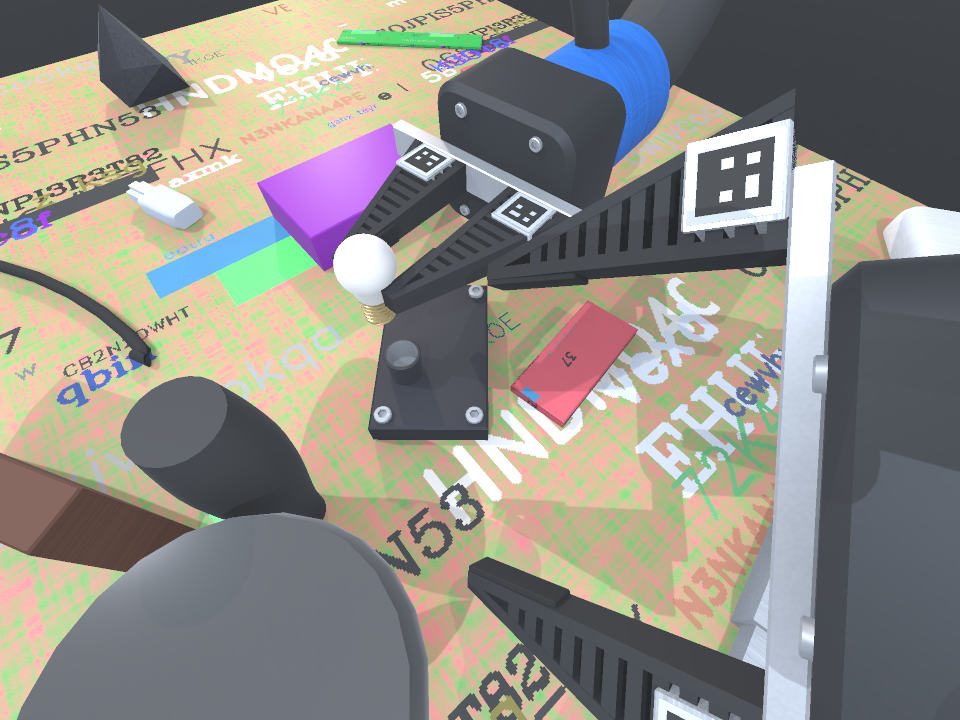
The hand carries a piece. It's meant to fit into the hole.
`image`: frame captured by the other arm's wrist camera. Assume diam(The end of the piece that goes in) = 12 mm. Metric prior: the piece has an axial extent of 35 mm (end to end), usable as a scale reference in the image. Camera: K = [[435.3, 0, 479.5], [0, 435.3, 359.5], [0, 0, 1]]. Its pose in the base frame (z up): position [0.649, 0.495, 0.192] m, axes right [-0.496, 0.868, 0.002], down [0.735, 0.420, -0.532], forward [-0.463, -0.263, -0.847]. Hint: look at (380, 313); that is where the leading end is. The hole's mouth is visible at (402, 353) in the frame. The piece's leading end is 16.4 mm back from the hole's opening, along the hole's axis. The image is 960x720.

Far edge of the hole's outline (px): (398, 341)
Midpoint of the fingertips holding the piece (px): (363, 284)
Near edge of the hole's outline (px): (405, 365)
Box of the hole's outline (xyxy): [386, 340, 417, 366]
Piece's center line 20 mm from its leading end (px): (368, 276)
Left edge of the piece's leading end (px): (365, 317)
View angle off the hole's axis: 34°
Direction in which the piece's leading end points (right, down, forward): [0.00, 0.53, 0.85]
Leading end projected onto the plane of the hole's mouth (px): (388, 338)
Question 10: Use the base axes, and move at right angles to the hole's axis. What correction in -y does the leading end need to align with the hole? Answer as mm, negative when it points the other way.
-8.9
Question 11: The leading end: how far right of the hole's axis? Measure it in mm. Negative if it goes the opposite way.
-3.6
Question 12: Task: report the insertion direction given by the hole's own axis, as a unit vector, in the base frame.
[0.00, 0.00, -1.00]
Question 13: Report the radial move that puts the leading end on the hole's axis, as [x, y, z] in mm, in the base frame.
[3.0, 8.9, 0.0]
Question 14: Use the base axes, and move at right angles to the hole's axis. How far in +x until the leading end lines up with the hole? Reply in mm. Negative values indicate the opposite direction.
+3.0
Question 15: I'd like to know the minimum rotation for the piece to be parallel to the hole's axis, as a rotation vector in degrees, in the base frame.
[0, 0, 0]
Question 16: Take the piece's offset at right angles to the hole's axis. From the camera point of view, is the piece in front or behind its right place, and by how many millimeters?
Behind, 8.7 mm
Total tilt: 0°
